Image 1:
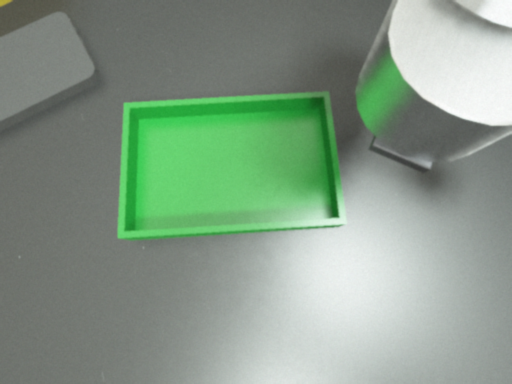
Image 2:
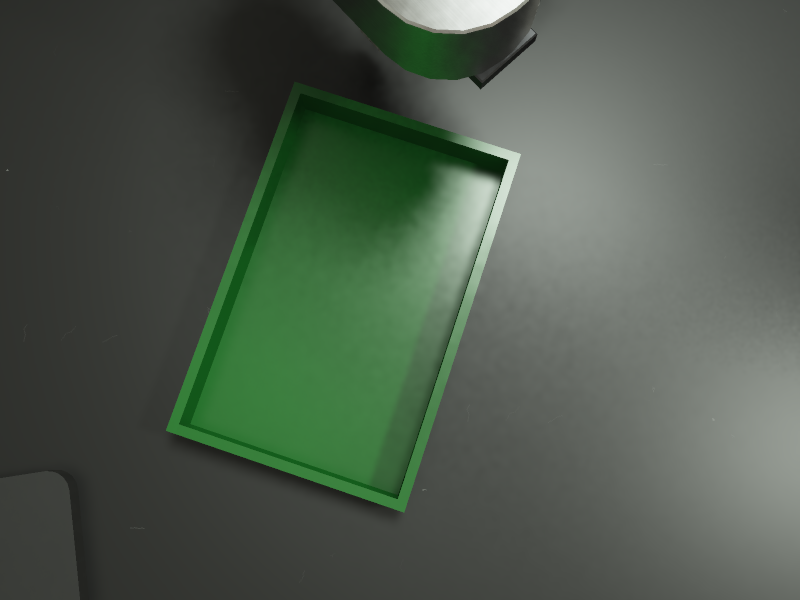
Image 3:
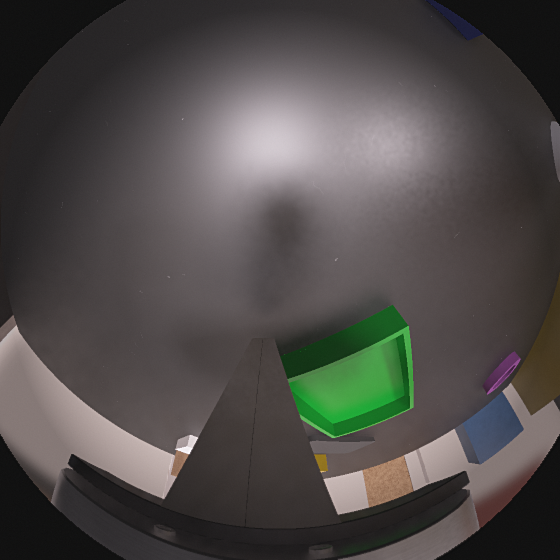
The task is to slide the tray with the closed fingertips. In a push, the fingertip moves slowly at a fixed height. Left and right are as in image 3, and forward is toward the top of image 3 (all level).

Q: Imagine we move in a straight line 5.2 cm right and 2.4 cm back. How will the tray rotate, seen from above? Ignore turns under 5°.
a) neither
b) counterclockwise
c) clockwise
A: c

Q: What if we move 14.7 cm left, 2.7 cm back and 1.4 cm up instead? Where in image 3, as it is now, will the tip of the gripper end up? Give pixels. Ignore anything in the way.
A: (90, 357)

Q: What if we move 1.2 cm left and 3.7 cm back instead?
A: (248, 379)

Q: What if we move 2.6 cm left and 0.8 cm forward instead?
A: (213, 328)

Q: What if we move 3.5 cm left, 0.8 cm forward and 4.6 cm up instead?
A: (165, 401)

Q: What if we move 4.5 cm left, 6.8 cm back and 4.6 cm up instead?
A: (200, 448)
